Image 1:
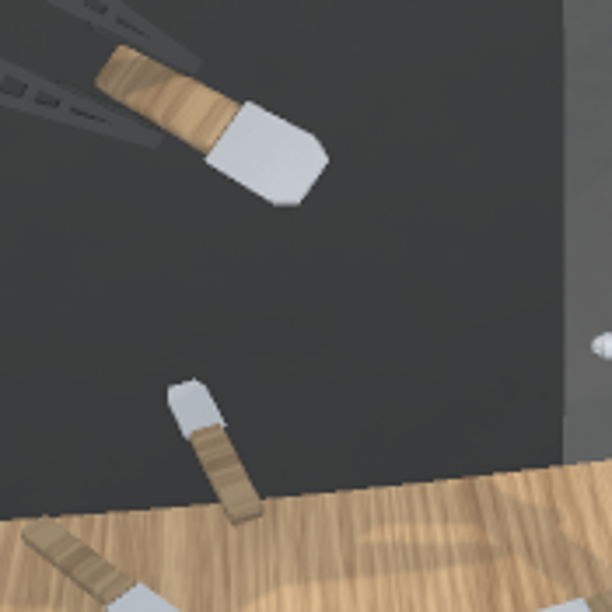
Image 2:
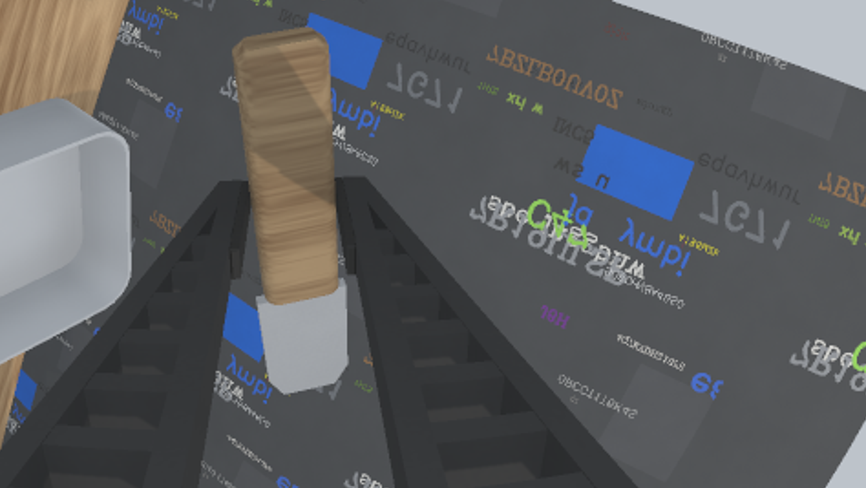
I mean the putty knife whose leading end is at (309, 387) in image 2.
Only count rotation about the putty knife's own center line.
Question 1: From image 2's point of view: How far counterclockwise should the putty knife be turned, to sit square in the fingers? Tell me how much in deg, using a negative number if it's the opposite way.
-12.0
